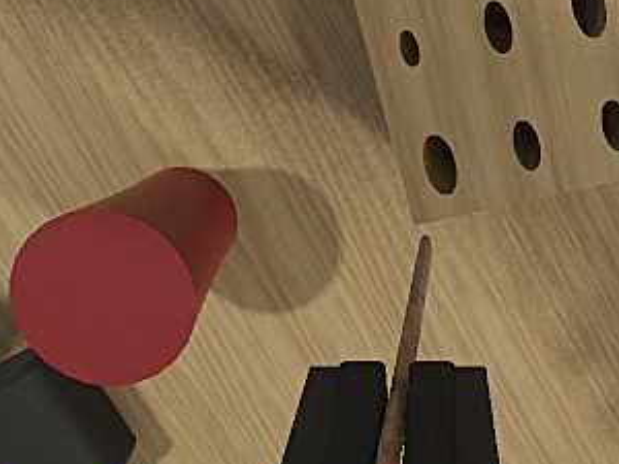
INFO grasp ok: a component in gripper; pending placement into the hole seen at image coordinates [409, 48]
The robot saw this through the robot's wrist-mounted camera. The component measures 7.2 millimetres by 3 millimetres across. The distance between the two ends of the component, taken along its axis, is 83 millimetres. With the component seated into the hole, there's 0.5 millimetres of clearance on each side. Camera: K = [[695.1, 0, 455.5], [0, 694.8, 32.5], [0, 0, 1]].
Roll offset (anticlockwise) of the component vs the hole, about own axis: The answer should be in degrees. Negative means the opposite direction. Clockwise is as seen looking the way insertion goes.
-14.1
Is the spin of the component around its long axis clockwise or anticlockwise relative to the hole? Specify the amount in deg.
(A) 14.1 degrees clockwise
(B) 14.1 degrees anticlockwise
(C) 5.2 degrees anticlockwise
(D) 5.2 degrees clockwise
A
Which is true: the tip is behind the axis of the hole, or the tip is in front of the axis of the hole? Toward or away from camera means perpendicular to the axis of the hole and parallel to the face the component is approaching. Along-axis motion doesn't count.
behind
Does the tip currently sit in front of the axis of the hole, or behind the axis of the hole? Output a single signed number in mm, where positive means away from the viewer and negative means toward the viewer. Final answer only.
40.7
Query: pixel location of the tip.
(425, 250)
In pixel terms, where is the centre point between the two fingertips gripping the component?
(399, 390)
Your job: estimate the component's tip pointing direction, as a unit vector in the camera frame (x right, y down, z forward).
[0.04, -0.16, 0.99]
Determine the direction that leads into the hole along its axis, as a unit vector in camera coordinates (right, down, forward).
[0.04, -0.16, 0.99]
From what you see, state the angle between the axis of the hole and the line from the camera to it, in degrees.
12.0 degrees
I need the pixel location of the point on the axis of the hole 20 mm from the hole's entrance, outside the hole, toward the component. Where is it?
(397, 68)
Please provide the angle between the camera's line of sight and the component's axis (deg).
26.8 degrees
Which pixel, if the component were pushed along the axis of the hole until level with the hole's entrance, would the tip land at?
(426, 242)
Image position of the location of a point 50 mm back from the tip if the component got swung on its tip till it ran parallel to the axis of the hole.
(396, 412)
